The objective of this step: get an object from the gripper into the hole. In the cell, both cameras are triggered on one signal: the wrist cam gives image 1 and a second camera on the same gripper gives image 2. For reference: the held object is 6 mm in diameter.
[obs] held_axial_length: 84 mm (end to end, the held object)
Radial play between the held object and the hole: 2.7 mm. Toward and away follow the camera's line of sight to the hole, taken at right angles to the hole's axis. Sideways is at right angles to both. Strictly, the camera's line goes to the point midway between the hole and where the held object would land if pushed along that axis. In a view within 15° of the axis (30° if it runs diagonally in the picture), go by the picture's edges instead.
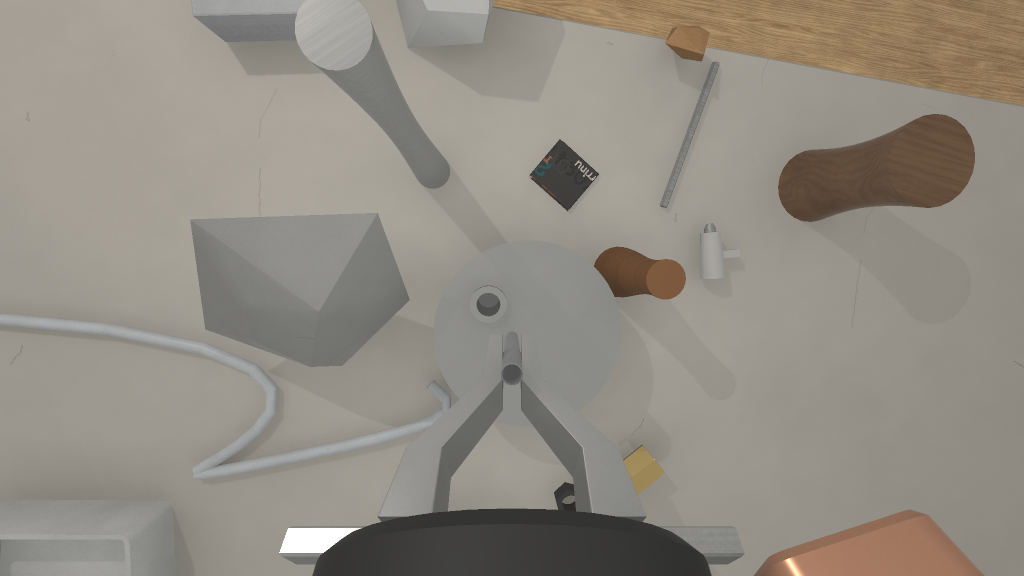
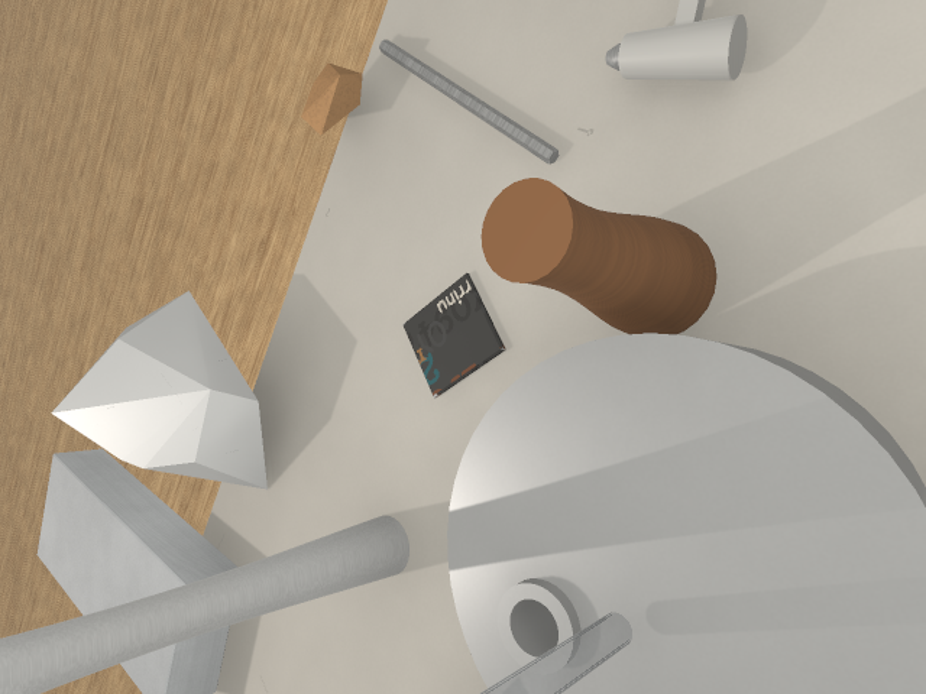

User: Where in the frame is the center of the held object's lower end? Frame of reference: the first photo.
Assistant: (511,337)
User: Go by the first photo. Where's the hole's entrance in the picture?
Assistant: (488,304)
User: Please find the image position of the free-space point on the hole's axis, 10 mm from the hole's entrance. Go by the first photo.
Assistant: (488,307)
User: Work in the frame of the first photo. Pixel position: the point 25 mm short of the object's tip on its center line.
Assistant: (511,344)
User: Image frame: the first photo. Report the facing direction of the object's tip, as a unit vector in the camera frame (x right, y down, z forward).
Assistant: [0.00, 0.01, 1.00]
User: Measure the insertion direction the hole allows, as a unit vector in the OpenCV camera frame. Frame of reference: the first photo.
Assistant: [-0.06, -0.09, 0.99]
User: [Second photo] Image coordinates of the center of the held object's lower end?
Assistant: (617,629)
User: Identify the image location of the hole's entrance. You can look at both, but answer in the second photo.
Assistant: (533,628)
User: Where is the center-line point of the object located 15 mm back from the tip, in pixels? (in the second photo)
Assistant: (573,659)
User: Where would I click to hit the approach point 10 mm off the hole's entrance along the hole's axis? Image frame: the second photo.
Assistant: (507,645)
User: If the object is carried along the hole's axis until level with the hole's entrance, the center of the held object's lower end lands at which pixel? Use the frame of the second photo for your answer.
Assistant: (621,625)
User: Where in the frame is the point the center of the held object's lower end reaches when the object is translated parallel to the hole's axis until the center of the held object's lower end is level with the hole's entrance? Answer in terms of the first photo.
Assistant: (511,336)
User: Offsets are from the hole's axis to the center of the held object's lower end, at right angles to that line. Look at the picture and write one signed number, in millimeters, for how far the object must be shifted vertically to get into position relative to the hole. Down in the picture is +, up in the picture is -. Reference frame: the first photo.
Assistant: -16 mm
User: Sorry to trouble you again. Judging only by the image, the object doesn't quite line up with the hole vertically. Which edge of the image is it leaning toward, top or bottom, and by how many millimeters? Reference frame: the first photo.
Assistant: Bottom, 16 mm
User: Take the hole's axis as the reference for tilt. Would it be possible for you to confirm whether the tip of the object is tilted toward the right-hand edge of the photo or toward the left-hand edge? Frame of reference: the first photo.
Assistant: It is tilted toward the right-hand edge.
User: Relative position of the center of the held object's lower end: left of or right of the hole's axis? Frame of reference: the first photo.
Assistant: Right
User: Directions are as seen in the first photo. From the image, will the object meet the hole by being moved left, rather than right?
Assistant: Yes
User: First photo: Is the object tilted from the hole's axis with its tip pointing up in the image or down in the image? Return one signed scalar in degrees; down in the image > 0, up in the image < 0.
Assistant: 6
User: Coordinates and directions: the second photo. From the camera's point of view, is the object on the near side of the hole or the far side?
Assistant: The near side.
